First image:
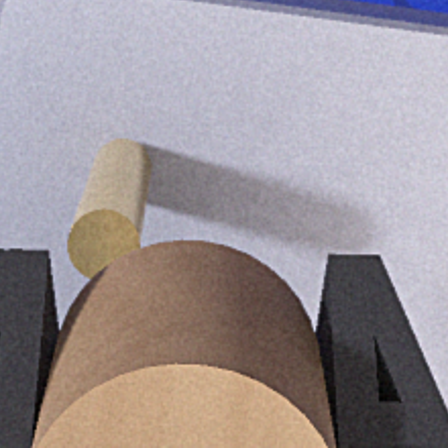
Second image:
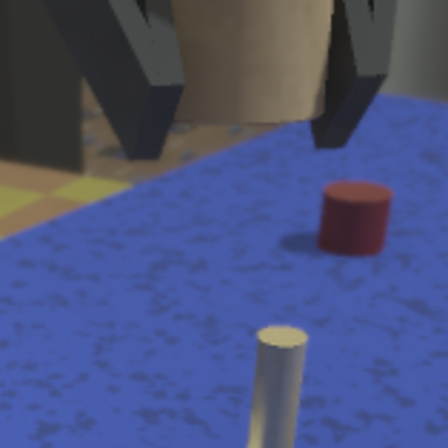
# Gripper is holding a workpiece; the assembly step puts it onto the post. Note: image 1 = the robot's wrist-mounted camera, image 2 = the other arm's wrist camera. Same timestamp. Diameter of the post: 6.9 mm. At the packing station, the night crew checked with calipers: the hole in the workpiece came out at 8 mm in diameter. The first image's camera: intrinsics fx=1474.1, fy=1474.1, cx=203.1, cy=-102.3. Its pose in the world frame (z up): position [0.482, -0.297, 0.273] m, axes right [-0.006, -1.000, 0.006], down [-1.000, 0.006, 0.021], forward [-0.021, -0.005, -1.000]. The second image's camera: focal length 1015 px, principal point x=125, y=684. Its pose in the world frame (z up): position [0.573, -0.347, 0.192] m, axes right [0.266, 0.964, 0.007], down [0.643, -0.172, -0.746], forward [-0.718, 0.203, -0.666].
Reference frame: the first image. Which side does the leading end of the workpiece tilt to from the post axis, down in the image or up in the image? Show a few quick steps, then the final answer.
Leading end at x=187, y=365
10 mm back along its center line: x=185, y=429
If it were straight, that would be at x=186, y=414
The difference has a component of 15.7 px down in the image
At about 14.31 px/mm, that's 15.7 / 14.31 = 1.1 mm
Its rear end leans asin(1.1 / 10) = 6° that way, so its leading end points up in the image
=> up
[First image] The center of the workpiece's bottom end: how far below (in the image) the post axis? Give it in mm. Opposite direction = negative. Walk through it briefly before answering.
Leading end at x=187, y=365, post at x=103, y=245
Gap along the axis ≈ 27.3 mm
Pushed straight on, it lands at x=188, y=268
Its miss has a component of 22.7 px down in the image
Scale that way ≈ 10.51 px/mm
Offset = 22.7 / 10.51 = 2.2 mm
=> +2.2
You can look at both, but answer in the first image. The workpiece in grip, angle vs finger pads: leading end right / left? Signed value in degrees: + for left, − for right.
0
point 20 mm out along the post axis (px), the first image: x=88, y=308
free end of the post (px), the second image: x=282, y=336
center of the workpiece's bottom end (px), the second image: x=238, y=115
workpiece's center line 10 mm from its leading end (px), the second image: x=242, y=16
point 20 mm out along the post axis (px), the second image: x=299, y=181
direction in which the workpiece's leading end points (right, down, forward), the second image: [0.01, 0.81, 0.58]
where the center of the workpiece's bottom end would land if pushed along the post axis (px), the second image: x=222, y=335
